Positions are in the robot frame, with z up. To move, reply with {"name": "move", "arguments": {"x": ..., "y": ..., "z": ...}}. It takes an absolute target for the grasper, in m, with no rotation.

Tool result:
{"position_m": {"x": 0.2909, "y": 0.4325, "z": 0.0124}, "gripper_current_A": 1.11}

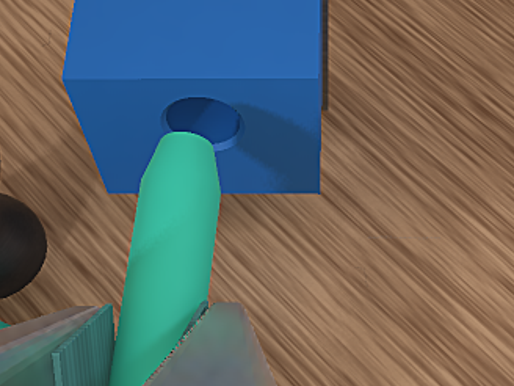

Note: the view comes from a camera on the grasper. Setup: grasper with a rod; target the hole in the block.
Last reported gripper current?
1.11 A
